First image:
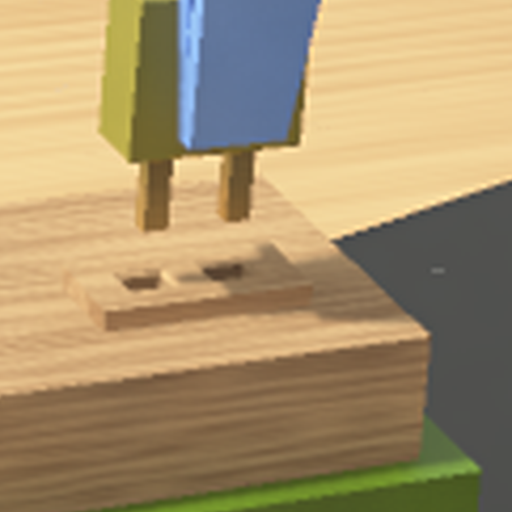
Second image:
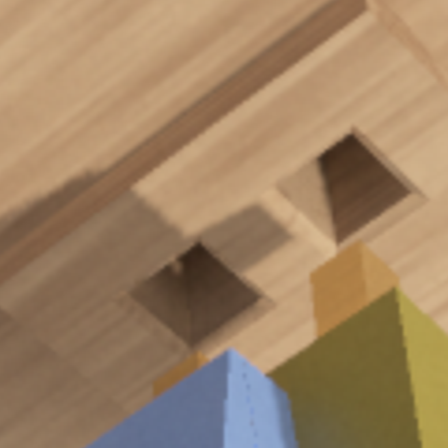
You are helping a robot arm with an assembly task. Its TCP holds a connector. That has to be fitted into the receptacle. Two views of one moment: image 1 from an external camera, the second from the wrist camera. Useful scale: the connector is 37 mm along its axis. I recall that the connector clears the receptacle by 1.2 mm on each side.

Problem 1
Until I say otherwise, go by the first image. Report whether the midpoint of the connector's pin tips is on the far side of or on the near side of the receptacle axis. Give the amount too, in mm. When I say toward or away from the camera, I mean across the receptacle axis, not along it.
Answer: 0 mm
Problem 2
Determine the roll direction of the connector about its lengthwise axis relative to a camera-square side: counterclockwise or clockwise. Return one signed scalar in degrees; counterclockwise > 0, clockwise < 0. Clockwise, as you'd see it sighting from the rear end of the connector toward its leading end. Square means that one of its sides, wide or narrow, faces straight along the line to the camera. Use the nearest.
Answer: +21.1
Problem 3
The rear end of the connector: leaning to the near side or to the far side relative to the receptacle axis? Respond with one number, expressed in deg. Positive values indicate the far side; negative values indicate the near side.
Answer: -0.2
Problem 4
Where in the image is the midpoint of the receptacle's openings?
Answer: [188, 274]
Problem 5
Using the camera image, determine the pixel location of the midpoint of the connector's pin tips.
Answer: [192, 222]
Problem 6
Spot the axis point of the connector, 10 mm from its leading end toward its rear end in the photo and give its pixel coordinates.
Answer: [198, 156]
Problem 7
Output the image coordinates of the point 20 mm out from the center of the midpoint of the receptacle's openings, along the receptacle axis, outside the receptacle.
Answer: [199, 144]
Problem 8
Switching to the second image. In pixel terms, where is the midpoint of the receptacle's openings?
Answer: [268, 250]
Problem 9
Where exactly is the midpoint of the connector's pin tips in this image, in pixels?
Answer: [273, 330]
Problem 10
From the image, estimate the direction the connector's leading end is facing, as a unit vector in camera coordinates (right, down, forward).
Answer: [-0.01, -0.59, 0.81]
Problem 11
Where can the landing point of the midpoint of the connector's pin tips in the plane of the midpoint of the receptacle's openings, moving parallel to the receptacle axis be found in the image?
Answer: [266, 245]
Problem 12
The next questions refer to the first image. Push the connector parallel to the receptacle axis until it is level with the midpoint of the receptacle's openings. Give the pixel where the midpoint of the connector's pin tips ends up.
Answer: [187, 275]
